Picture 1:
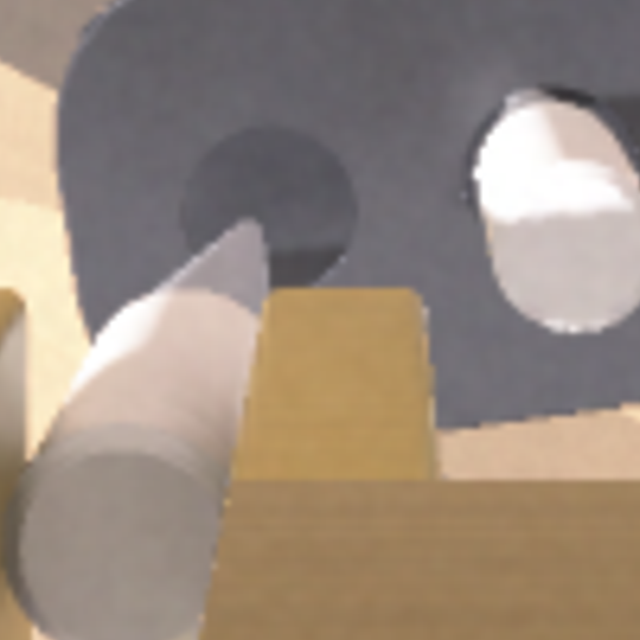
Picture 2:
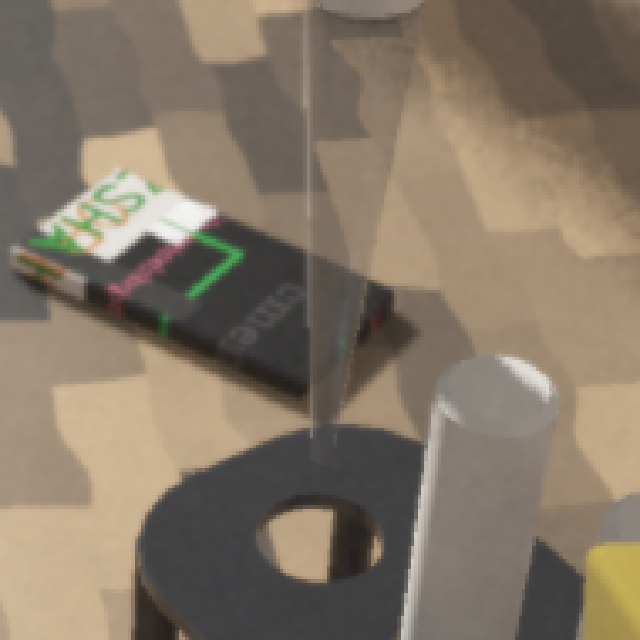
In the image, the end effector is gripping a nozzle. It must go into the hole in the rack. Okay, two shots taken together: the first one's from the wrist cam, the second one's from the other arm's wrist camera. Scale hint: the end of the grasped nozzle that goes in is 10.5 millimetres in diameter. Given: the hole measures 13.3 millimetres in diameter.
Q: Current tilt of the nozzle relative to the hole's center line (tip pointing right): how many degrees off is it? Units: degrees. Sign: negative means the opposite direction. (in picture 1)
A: 1

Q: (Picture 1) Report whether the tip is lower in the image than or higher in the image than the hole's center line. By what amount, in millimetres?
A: 0.0 mm

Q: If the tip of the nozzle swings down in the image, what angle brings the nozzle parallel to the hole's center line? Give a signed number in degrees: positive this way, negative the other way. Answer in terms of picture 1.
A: 0

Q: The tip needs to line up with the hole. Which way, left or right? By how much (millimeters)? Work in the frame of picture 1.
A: right, 1.1 mm

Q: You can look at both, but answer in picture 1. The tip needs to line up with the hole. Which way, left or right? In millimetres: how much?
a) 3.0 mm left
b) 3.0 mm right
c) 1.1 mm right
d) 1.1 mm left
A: c
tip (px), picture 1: (248, 234)
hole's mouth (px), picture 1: (269, 212)
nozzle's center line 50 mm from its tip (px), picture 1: (193, 374)
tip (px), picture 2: (321, 458)
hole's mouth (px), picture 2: (319, 536)
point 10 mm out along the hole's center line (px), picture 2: (327, 465)
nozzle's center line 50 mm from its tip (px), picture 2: (361, 24)
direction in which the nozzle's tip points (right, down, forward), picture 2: [-0.06, 0.75, 0.65]
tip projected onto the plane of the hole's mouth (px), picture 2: (313, 530)
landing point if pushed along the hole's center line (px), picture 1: (254, 213)
